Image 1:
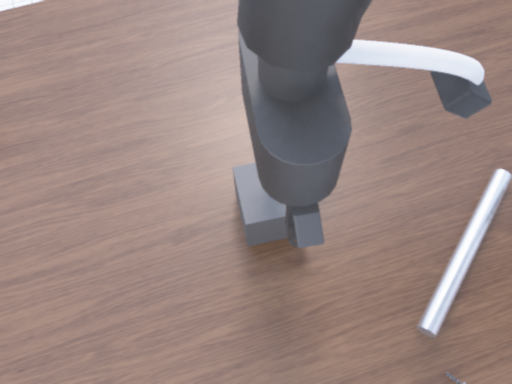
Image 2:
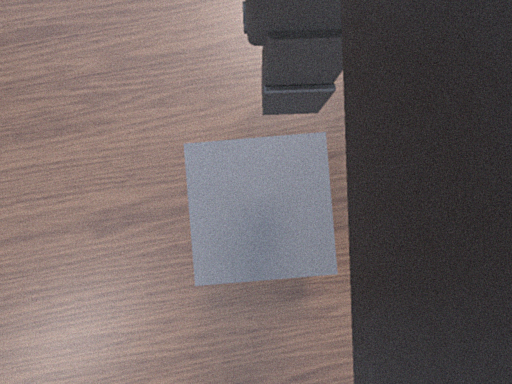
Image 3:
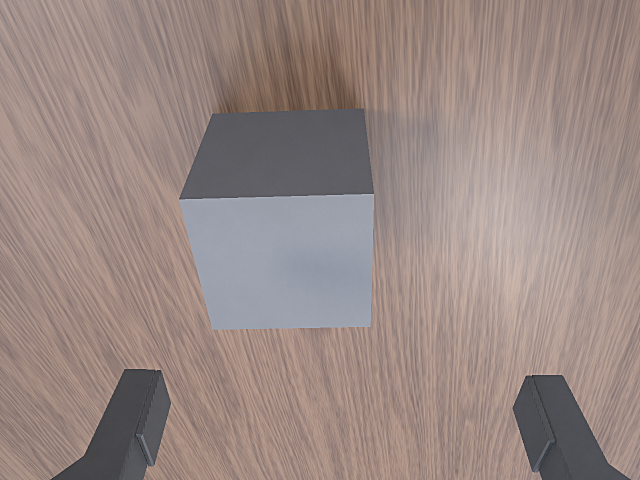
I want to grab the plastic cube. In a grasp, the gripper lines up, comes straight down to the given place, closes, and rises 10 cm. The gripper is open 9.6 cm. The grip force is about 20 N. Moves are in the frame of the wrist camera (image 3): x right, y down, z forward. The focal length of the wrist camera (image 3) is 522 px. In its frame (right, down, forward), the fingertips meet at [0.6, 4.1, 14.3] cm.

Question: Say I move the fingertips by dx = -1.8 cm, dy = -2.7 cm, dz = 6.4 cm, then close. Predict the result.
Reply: It's held firmly, and lifts cleanly.
